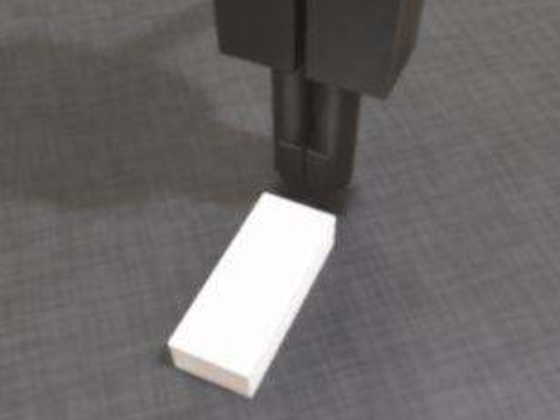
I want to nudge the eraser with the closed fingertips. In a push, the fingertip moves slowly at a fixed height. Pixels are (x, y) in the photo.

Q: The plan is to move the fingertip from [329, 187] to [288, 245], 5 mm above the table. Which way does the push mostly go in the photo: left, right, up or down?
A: down

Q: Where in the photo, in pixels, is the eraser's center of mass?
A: [258, 289]

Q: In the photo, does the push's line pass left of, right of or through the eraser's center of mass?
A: Through it

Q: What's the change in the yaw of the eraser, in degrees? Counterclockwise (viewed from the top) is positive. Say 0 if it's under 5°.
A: 0
